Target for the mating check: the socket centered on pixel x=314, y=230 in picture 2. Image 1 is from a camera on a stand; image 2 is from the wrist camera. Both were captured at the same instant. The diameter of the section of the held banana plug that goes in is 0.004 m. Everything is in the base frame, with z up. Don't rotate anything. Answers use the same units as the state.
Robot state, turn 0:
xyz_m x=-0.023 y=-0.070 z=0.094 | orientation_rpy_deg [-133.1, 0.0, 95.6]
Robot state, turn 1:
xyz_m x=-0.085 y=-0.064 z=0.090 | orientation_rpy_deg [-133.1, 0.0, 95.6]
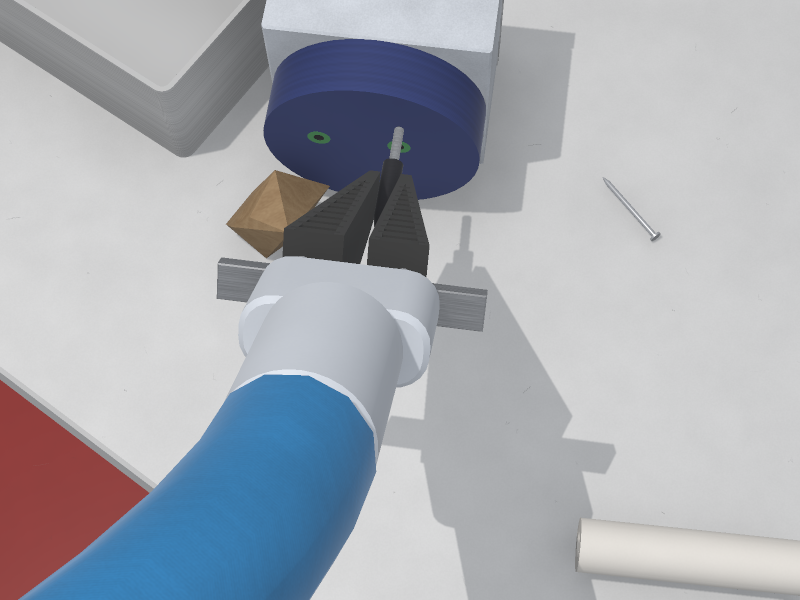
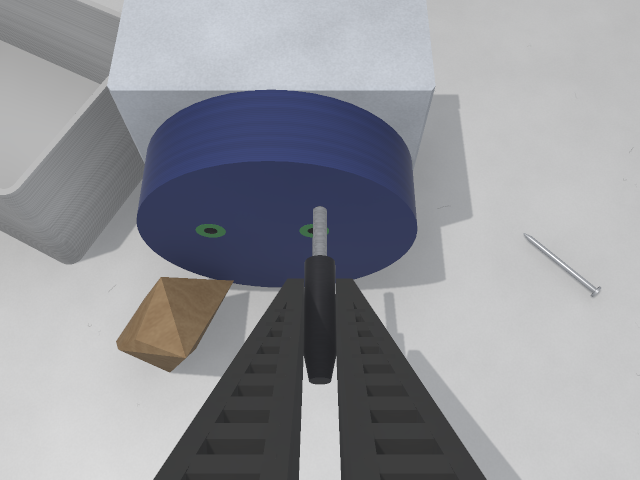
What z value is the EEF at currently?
0.090

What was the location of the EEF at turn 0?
x=-0.023 y=-0.070 z=0.094
